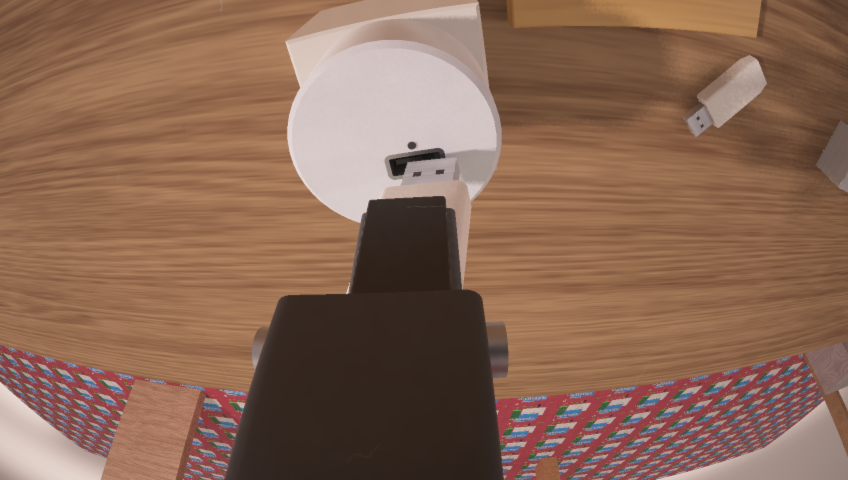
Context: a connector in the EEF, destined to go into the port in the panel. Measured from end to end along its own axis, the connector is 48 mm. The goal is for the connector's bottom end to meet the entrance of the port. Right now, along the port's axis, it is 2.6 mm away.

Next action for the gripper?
Swing the connector's back end 9° right and 3° toward the camera, pivoting on its tip. Twist it 3° clockwise, as seen from its back end. Move the connector 4.3 mm left and 0.7 mm away from the camera. Then guide it straight in.
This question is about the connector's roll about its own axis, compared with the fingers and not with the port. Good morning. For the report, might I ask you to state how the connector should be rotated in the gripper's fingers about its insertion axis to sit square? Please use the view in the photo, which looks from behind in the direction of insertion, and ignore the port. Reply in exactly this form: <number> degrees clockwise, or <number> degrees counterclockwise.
9 degrees clockwise
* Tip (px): (433, 166)
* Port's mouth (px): (415, 164)
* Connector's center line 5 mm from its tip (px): (430, 179)
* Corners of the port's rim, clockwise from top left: (388, 159), (439, 151), (442, 169), (392, 176)
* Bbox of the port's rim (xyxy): [388, 151, 442, 176]
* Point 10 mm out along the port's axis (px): (415, 187)
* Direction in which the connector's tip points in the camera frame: [0.15, -0.70, 0.70]
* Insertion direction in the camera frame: [0.00, -0.66, 0.75]
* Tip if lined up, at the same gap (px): (415, 169)
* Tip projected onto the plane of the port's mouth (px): (433, 161)
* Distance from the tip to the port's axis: 4.4 mm
